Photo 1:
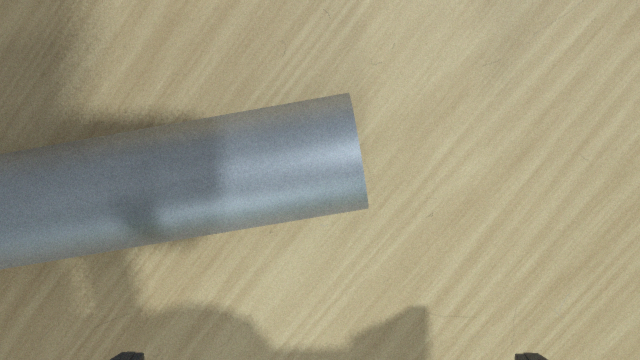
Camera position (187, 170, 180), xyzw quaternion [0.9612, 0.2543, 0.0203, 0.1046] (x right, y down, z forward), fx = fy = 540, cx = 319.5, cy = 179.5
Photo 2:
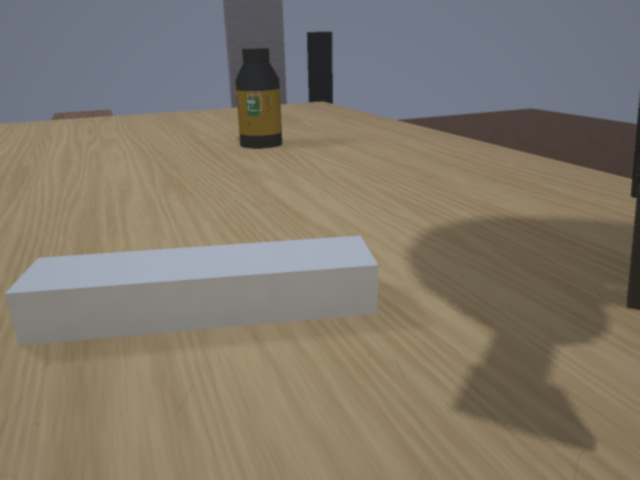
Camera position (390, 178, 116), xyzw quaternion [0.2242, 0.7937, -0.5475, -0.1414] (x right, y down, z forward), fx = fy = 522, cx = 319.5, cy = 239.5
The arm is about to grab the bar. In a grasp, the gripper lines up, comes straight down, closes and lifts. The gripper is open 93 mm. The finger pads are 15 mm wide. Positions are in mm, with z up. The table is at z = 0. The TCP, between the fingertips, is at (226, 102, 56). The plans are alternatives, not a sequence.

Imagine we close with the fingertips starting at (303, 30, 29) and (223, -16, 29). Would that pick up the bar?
No.

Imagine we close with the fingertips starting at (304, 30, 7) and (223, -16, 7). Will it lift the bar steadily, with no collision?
No.

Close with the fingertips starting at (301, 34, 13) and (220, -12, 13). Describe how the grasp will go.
It slips out as the fingers close.

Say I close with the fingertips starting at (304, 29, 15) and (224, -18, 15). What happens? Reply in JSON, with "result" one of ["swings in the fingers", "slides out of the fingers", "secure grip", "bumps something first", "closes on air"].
{"result": "slides out of the fingers"}

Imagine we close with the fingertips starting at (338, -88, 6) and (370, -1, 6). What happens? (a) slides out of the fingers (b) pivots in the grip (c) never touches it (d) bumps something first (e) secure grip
e

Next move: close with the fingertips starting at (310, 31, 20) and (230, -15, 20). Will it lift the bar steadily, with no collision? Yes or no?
No

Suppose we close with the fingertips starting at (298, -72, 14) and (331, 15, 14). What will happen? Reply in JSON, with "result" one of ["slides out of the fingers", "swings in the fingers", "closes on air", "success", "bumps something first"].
{"result": "success"}

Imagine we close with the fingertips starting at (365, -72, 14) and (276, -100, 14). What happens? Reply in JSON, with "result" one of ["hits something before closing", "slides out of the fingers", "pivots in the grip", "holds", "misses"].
{"result": "hits something before closing"}
